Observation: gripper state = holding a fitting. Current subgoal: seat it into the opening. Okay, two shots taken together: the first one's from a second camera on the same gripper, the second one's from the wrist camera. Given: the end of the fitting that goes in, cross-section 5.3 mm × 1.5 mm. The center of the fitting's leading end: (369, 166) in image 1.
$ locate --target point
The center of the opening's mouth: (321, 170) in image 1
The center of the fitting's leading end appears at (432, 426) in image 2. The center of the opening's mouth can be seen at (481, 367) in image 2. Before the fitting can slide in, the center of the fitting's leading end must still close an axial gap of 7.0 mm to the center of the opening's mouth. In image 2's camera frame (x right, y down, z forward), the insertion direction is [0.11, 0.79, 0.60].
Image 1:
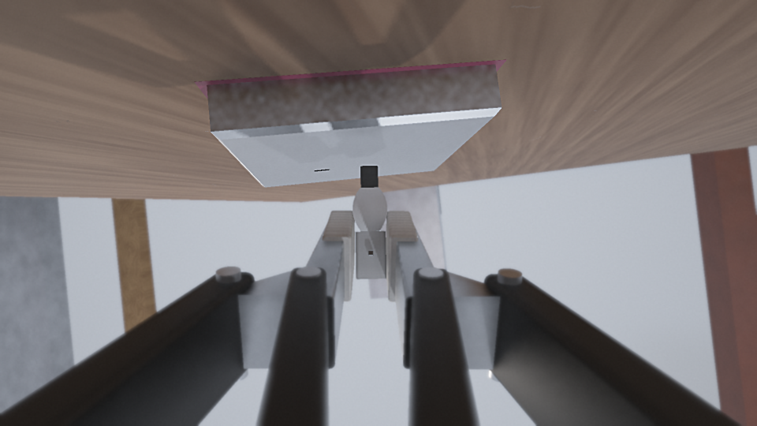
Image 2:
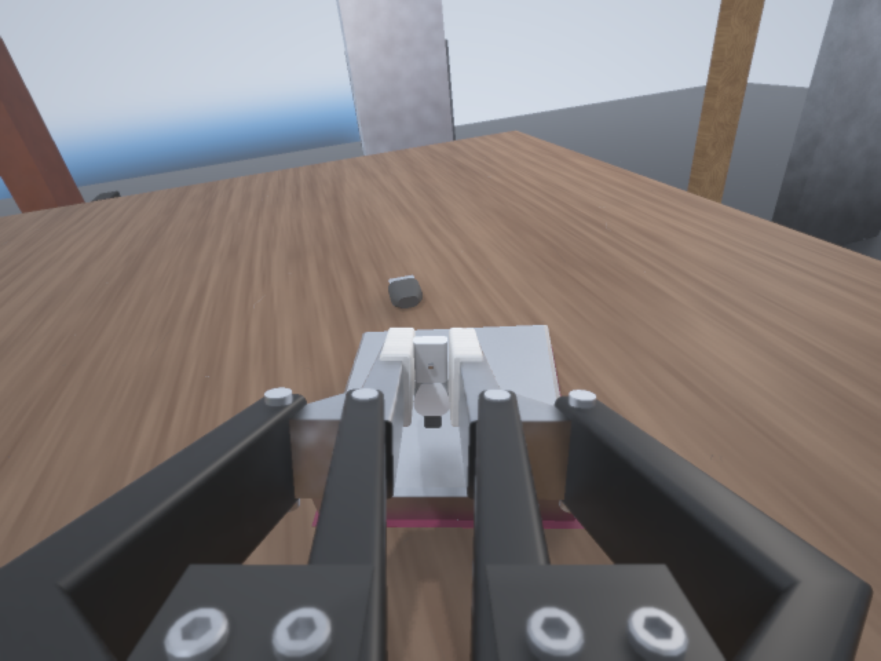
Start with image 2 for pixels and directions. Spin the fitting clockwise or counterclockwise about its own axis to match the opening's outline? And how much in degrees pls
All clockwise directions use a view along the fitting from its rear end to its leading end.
Unclear from this view: probably between 25.0° clockwise and 9.0° counterclockwise. A closer look or another angle would help.
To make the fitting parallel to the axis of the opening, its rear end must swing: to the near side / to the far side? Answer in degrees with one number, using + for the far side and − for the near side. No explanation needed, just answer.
0.4
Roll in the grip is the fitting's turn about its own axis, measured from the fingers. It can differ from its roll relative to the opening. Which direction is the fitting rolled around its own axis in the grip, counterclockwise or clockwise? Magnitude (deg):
Hard to tell from this view: probably between 25.0° clockwise and 8.0° counterclockwise. A closer look or another angle would help.
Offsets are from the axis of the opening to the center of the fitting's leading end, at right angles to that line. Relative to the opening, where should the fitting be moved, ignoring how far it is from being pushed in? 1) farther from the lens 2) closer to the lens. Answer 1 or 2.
1
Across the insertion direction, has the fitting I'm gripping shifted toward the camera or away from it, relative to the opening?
It has shifted toward the camera.
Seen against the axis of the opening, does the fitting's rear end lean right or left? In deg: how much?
Right, 5.5°
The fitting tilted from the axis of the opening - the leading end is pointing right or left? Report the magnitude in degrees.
Left, 5.5°
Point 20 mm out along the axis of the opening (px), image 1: (327, 223)
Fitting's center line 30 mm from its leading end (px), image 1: (371, 268)
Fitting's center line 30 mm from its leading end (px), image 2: (430, 349)
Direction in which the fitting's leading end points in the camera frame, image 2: [0.01, 0.80, 0.61]
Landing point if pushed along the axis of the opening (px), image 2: (435, 441)
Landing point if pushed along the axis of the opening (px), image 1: (366, 143)
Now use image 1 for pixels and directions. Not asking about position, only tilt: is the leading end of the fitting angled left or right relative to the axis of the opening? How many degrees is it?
Right, 5.5°
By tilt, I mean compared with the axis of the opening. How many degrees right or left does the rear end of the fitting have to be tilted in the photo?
5.5° right.
